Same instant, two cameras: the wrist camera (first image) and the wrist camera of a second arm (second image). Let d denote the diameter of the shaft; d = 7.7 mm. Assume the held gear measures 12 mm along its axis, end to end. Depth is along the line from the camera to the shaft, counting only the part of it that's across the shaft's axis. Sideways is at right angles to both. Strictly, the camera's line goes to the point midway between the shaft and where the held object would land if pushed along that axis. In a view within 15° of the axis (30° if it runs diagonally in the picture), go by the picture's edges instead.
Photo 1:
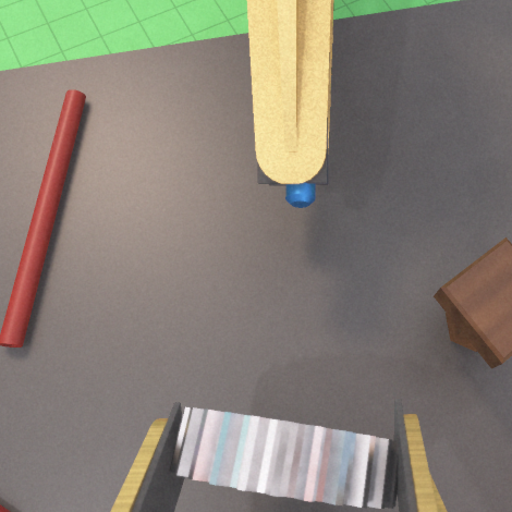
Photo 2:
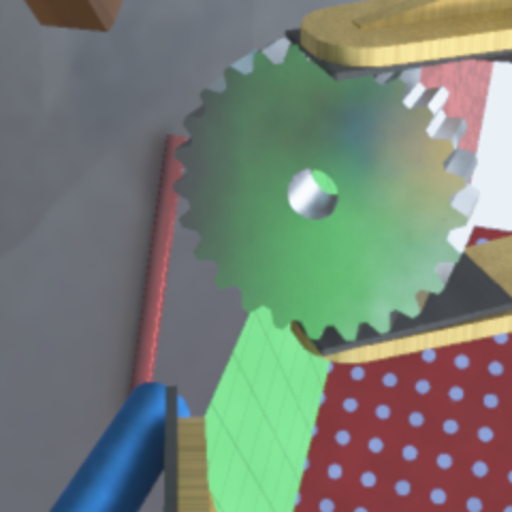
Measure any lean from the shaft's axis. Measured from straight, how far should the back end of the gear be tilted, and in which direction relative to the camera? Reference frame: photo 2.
9°, toward the camera
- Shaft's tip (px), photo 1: (300, 204)
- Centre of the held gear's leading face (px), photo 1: (293, 425)
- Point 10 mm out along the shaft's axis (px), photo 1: (299, 240)
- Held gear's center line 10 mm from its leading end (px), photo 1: (285, 475)
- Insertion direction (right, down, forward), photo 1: [-0.02, -0.91, 0.41]
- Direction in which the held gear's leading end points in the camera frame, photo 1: [0.15, -0.90, 0.40]
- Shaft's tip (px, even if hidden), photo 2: (165, 402)
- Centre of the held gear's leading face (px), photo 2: (312, 194)
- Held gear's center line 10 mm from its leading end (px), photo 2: (329, 175)
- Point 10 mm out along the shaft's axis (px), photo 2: (197, 352)
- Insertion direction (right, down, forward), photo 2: [-0.38, 0.29, -0.88]
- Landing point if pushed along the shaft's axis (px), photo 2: (179, 409)
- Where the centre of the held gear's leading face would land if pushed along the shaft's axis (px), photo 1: (298, 201)

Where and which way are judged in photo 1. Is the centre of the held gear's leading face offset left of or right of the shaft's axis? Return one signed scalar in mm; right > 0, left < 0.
-0.6

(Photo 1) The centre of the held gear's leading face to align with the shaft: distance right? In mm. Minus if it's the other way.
0.6
